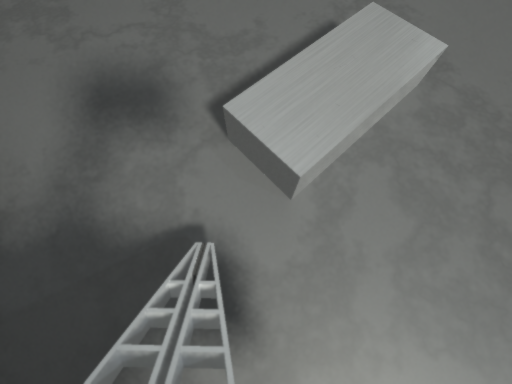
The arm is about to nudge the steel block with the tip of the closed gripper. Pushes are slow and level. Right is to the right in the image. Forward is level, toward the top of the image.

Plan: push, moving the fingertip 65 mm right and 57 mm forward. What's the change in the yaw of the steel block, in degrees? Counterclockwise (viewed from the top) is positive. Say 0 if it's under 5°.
9
